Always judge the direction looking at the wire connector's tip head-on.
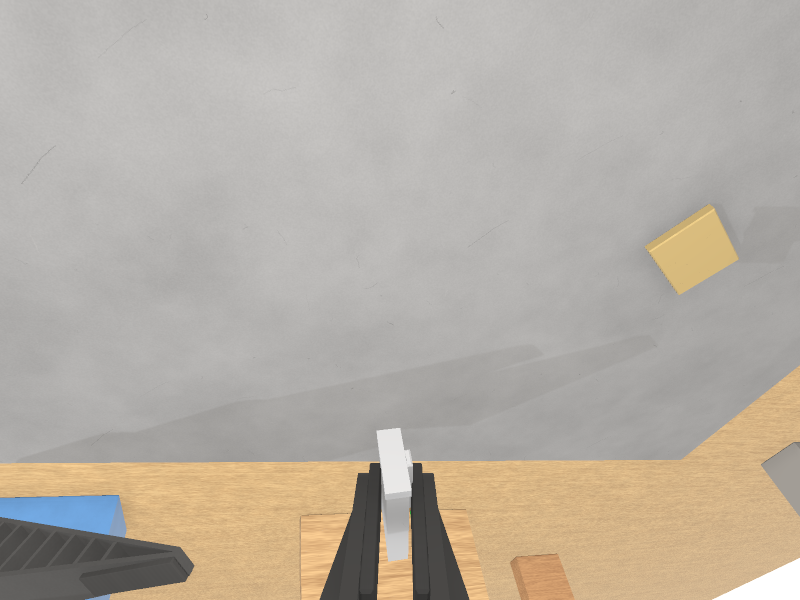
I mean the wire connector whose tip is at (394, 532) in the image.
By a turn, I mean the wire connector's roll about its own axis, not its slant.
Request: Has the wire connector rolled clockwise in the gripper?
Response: Yes
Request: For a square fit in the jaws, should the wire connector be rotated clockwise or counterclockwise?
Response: Counterclockwise
